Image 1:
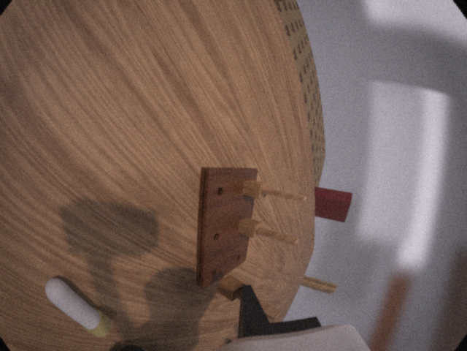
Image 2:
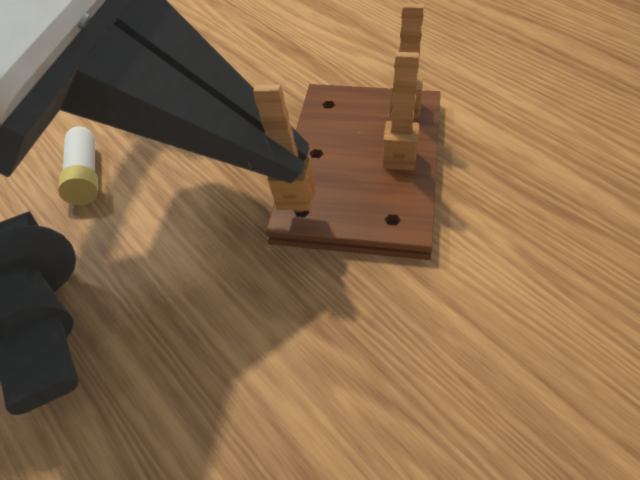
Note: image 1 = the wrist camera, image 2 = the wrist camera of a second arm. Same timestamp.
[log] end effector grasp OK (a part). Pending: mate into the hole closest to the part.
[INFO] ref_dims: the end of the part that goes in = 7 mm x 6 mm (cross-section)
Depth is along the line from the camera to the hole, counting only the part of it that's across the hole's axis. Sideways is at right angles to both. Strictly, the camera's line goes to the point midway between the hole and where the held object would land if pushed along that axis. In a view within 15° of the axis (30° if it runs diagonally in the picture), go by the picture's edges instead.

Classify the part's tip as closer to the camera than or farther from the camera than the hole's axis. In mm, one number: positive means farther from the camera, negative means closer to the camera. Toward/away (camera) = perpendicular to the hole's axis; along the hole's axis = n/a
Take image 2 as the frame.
-3.7

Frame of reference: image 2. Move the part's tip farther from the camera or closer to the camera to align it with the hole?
farther

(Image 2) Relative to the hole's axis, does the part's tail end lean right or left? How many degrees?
6° left

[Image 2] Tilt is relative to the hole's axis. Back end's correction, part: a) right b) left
a
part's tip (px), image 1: (219, 279)
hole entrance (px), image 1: (213, 273)
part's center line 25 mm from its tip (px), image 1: (241, 294)
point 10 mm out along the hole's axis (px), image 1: (222, 278)
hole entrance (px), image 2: (301, 211)
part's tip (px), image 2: (298, 207)
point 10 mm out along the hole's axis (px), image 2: (300, 195)
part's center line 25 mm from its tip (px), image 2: (287, 163)
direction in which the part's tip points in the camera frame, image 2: [0.15, 0.63, 0.76]
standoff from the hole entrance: 7.2 mm
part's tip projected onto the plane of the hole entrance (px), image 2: (300, 218)
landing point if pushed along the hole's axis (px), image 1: (213, 276)

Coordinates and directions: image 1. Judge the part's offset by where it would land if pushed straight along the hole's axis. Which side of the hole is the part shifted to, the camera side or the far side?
The far side, 2.8 mm.

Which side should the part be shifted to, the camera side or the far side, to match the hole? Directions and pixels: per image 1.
The camera side, 2.8 mm.
